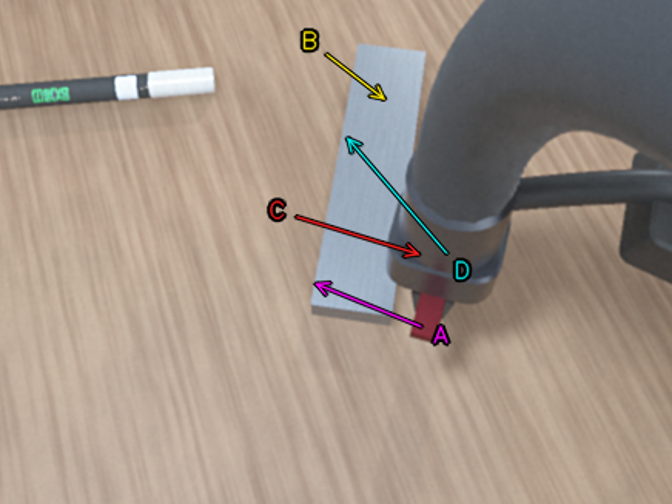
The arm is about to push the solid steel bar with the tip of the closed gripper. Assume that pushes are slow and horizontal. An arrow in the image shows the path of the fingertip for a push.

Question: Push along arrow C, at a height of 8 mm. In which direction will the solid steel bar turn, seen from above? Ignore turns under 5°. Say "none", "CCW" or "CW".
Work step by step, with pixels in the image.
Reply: The push goes from (296, 216) to (417, 253).
In the image, it goes mostly right.
The center of mass is at (373, 173).
The push's line passes below the center of mass.
Pushing right, below the center of mass, turns it counterclockwise.
Answer: CCW
